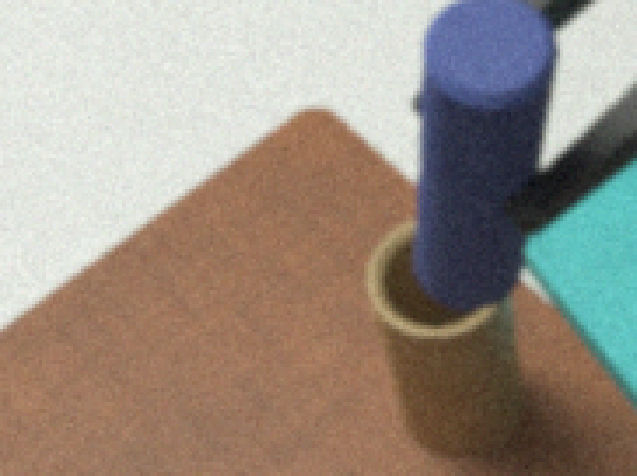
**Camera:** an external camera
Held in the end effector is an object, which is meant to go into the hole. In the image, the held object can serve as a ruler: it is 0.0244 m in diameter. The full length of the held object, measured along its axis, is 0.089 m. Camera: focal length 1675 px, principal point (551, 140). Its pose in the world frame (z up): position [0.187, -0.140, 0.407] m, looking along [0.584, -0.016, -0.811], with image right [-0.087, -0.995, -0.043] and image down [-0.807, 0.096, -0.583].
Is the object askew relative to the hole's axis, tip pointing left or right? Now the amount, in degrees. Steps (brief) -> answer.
Tip at (469, 264)
50 mm back along its center line: (480, 152)
If it were straight, that would be at (448, 132)
The difference has a component of 28.1 px right
At about 5.1 px/mm, that's 28.1 / 5.1 = 5.5 mm
Its upper end leans asin(5.5 / 50) = 6° that way, so its tip points left
Final answer: 6° left
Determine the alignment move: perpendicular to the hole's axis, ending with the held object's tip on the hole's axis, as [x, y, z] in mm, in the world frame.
[13.7, 8.7, 0.0]
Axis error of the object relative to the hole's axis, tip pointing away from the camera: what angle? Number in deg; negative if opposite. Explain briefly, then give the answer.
Tip at (469, 264)
50 mm back along its center line: (480, 152)
If it were straight, that would be at (448, 132)
The difference has a component of 23.6 px towards the camera
At about 4.12 px/mm, that's 23.6 / 4.12 = 5.7 mm
Its upper end leans asin(5.7 / 50) = 7° that way, so its tip points away from the camera
Final answer: 7
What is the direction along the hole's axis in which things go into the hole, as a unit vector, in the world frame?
[0.00, 0.00, -1.00]
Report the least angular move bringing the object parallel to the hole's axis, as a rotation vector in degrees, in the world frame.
[-7, 6, 0]
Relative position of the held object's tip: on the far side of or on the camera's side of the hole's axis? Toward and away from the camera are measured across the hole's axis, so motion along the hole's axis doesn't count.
Camera's side
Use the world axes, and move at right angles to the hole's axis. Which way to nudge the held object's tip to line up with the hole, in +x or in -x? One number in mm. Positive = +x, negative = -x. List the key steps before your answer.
Move right ≈ -7.3 mm, along [0.09, -1.00, 0.00]
Move away from the camera ≈ 14.4 mm, along [1.00, 0.09, 0.00]
x: -7.3 × 0.09 + 14.4 × 1.0 = 13.7 mm
Final answer: 13.7
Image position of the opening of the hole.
(438, 274)
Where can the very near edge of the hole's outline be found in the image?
(446, 323)
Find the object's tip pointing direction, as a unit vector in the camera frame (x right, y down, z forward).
[-0.09, 0.50, 0.86]
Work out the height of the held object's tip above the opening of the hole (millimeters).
24.9
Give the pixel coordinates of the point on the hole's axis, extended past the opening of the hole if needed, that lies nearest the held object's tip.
(427, 217)
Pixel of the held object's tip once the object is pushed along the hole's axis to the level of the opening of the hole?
(478, 320)
